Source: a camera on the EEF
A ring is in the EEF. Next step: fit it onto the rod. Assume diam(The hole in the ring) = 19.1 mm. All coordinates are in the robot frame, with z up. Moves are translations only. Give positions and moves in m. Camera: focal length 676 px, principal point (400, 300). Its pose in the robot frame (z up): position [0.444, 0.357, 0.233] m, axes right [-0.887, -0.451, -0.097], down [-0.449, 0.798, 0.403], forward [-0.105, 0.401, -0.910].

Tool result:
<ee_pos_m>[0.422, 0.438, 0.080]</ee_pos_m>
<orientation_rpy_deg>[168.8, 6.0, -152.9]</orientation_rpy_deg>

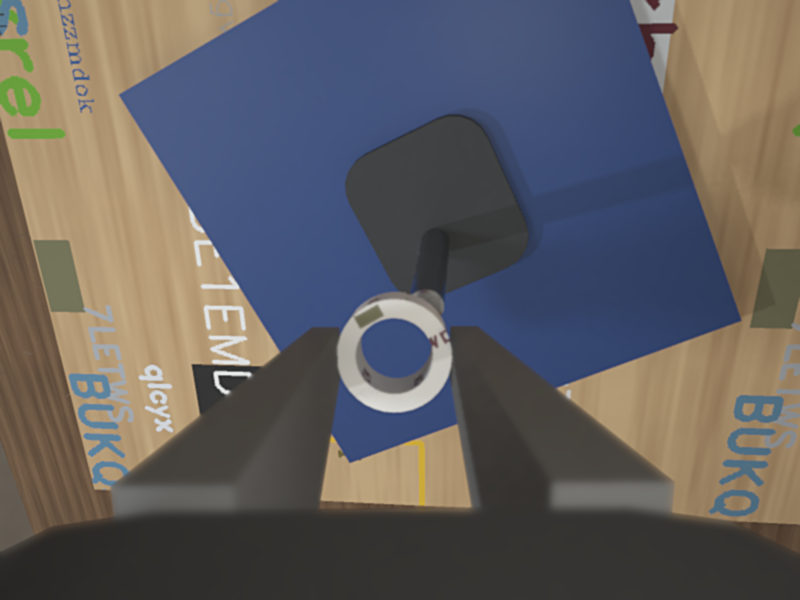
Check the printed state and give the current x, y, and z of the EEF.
[0.422, 0.438, 0.080]
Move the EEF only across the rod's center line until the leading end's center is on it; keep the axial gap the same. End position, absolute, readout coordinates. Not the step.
[0.419, 0.426, 0.080]
